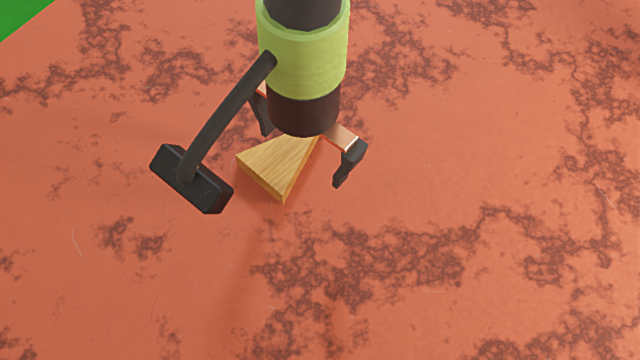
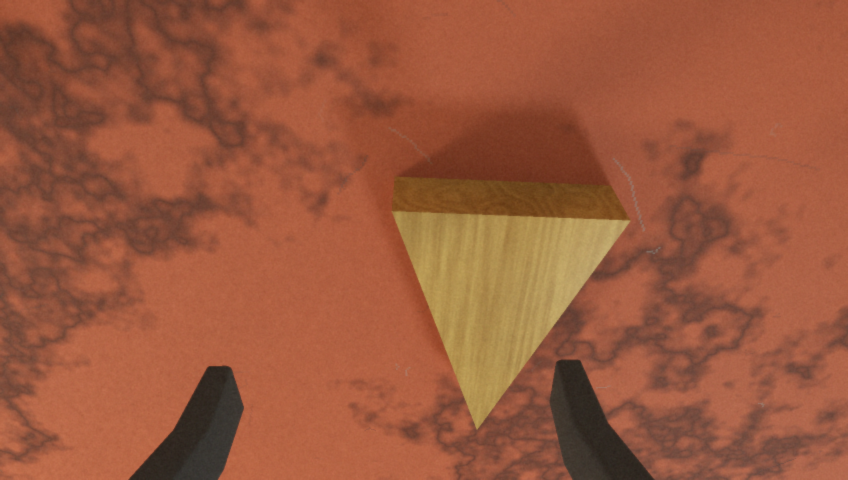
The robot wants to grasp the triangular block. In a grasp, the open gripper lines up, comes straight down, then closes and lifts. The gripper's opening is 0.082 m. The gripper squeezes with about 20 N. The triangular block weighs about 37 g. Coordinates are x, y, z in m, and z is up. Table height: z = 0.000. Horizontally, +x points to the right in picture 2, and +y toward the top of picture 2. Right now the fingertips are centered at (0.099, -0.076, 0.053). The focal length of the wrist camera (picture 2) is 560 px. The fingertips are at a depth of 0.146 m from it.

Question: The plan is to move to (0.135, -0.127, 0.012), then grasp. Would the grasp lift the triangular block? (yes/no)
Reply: yes
